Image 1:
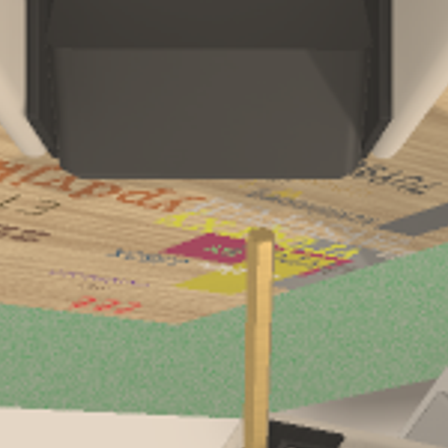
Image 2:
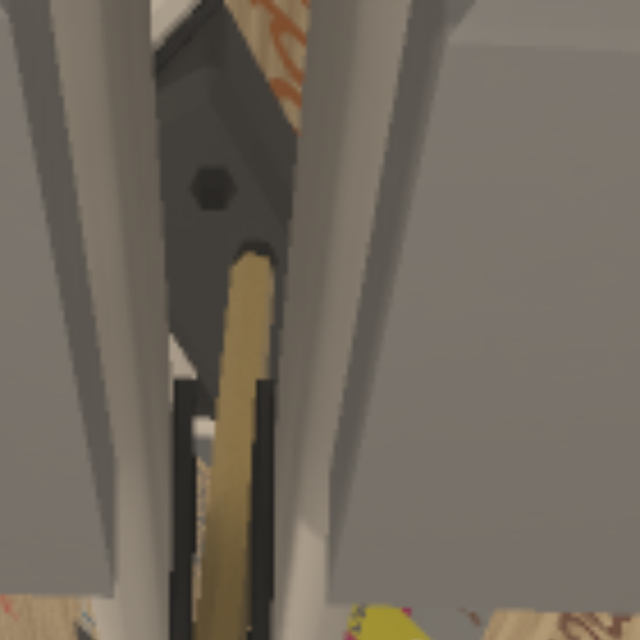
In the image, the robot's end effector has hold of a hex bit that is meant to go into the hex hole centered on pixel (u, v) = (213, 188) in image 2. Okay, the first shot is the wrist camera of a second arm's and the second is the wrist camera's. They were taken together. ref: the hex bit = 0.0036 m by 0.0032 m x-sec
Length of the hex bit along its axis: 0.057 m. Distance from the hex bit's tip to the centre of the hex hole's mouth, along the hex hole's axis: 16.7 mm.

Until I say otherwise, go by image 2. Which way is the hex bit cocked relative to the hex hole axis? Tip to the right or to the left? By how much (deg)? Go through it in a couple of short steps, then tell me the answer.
Tip at [253, 271]
30 mm back along its center line: [233, 489]
If it were straight, that would be at [254, 480]
The difference has a component of 20.1 px to the left
At about 13.74 px/mm, that's 20.1 / 13.74 = 1.5 mm
Its rear end leans asin(1.5 / 30) = 3° that way, so its tip points to the right
Final answer: right, 3°
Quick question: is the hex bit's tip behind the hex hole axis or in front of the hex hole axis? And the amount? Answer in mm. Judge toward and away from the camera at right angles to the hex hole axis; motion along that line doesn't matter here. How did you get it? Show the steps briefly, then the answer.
Image 2: tip at [253, 271], hex hole at [213, 188]
Image 1: tip at [261, 233], hex hole at [273, 131]
Let g be the gap along the axis, d the offset away from image 2's camera, and s the offset to the right in image 2
s ≈ 3.5 mm
In image 2 it looks 6.0 mm out along the axis: 0.43 g + 0.9 d - 0.02 s = 6.0
In image 1 it looks 12.3 mm out along the axis: 0.85 g + 0.3 d - 0.43 s = 12.3
Solving: g = 16.7 mm, d = -1.2 mm
Final answer: in front, 1.2 mm
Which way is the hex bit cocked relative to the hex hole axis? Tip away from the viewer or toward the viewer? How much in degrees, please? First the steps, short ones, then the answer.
If it were straight, the hex bit would be seen about 28° from end-on
It's seen about 29° from end-on
Its rear end leans 29 - 28 = 1° away from the viewer, so its tip points toward the viewer
Final answer: toward, 1°
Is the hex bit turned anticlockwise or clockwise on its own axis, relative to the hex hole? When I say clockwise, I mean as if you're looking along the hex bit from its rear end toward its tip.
clockwise
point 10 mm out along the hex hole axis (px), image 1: [270, 206]
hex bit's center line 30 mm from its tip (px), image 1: [256, 415]
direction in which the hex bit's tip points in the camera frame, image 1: [0.02, -0.76, -0.65]
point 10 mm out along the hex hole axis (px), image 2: [212, 244]
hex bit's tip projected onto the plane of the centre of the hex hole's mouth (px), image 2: [252, 176]
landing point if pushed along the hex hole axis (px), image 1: [265, 114]
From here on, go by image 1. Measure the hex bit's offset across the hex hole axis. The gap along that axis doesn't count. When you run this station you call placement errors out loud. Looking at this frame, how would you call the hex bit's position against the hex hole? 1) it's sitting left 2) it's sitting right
1
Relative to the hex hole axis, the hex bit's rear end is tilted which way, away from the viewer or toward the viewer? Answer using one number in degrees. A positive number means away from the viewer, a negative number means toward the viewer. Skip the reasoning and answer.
-3
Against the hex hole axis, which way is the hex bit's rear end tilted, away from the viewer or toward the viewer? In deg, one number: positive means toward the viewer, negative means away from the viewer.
3
